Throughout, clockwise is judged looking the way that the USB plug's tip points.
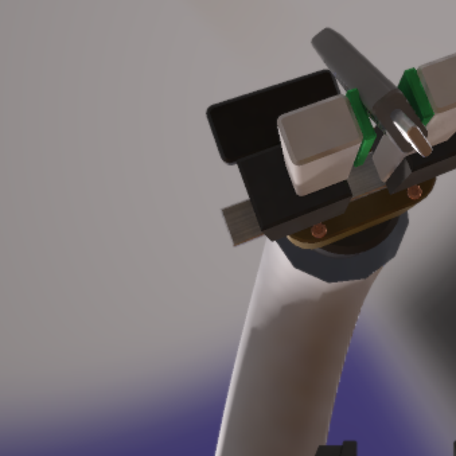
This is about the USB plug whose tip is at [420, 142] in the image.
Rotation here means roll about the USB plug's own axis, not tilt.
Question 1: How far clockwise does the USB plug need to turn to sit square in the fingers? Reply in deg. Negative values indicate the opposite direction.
-19
